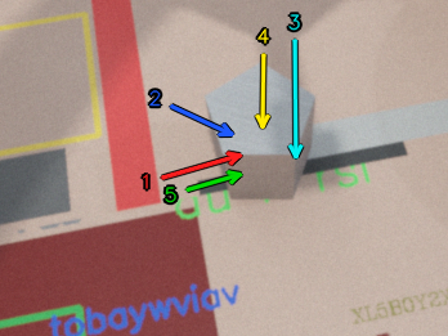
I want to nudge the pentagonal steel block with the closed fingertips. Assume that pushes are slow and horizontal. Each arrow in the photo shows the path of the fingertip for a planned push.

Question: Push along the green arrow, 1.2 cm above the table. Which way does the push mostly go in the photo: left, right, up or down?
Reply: right

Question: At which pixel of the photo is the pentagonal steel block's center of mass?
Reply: (261, 138)

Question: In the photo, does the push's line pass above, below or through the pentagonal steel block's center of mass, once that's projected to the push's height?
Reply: Below it

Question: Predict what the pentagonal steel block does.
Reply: It slides, and turns counterclockwise by about 25° (seen from above).
